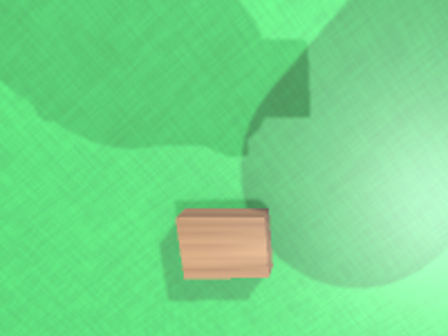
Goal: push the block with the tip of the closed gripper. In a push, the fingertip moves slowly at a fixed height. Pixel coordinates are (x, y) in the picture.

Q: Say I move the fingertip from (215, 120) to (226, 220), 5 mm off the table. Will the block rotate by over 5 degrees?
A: No
